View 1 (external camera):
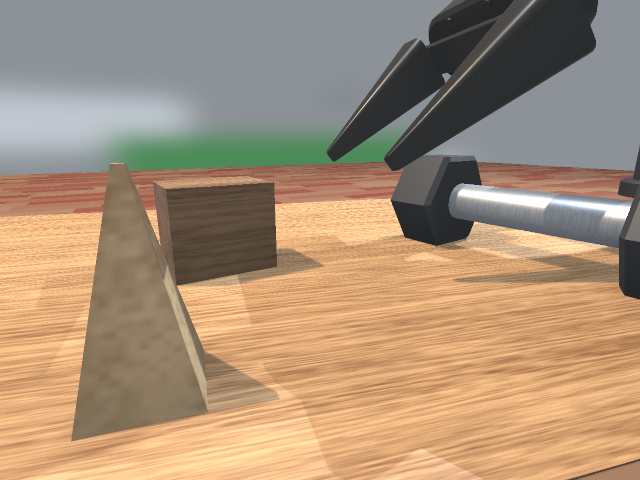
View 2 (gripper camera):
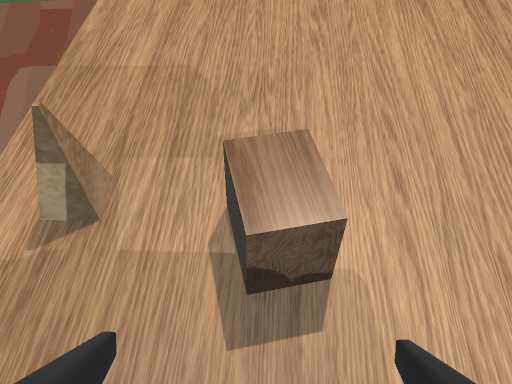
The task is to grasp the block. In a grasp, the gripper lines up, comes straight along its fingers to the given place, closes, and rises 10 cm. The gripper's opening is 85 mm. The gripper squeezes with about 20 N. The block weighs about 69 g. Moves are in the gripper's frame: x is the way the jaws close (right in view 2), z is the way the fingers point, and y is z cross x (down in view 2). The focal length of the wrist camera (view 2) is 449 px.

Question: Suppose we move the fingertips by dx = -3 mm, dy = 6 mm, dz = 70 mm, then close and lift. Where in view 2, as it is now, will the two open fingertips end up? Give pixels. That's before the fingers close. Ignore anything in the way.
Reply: (159, 280) and (343, 285)

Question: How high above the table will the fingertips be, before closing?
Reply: 10 mm

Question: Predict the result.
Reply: It slips out as the fingers close.
